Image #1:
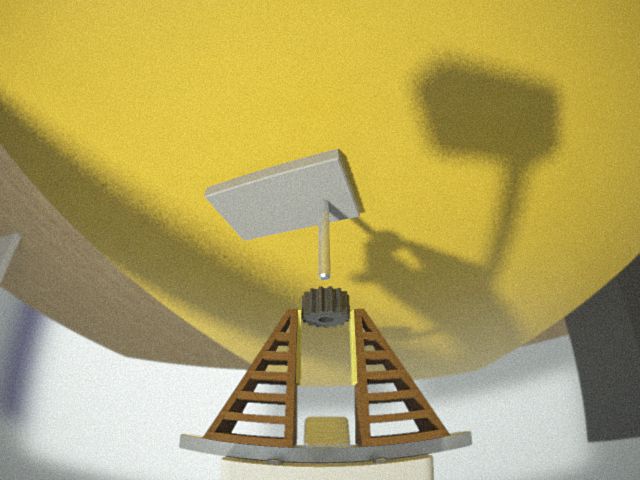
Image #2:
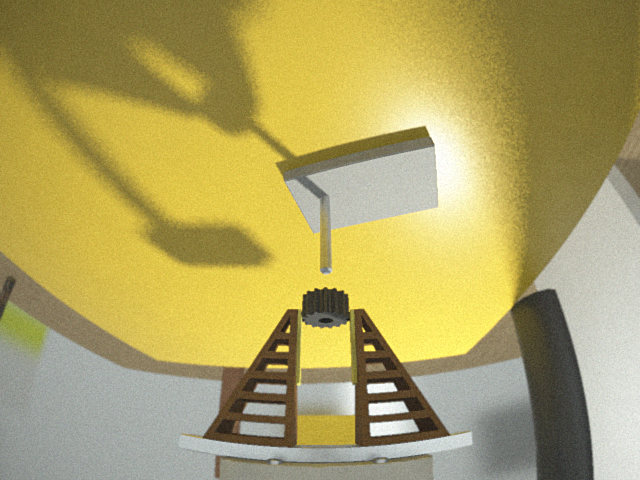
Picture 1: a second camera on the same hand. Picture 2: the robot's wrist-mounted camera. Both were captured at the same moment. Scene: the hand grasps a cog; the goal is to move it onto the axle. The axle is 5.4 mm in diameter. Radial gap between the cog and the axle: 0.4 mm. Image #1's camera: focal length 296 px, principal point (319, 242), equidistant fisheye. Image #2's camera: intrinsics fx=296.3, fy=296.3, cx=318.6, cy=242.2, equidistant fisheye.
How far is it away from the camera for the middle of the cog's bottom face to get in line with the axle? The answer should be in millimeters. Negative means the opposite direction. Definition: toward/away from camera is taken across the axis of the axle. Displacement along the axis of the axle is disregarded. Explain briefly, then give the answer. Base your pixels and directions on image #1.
Image #1: leading end at (325, 296), axle at (324, 278)
Image #2: leading end at (325, 297), axle at (326, 272)
Let g be the gap along the axis, d the offset away from image #1's camera, and s the offset to the right in image #1
s ≈ 0.4 mm
In image #1 it looks 7.8 mm out along the axis: 0.89 g + 0.47 d = 7.8
In image #2 it looks 10.8 mm out along the axis: 0.85 g - 0.52 d = 10.8
Solving: g = 10.6 mm, d = -3.5 mm
So: 3.5
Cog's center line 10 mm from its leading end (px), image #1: (325, 318)
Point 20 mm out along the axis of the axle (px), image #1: (325, 320)
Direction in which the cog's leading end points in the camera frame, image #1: [0.00, -0.81, 0.59]
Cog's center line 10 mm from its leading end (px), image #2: (325, 319)
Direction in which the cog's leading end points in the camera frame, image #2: [0.00, -0.81, 0.59]
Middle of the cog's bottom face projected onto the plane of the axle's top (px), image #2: (325, 276)
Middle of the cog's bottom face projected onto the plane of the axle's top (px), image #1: (325, 274)
